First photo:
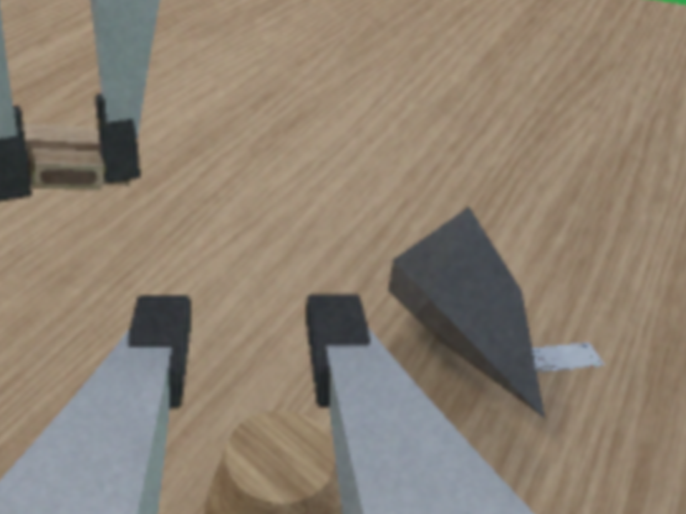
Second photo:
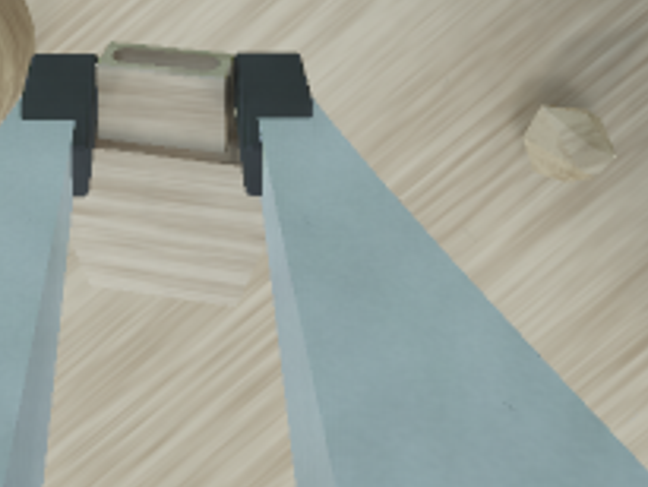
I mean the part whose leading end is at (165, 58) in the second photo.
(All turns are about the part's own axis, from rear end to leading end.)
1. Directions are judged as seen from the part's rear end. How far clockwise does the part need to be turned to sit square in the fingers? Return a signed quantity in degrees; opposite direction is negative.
12
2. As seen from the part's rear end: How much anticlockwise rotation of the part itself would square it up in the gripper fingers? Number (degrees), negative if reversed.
-12
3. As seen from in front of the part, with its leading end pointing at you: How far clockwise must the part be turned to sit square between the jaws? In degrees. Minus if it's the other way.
-12
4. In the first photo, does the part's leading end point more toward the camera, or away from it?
toward
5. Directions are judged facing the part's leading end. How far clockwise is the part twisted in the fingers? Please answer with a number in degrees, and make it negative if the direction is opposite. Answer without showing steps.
12
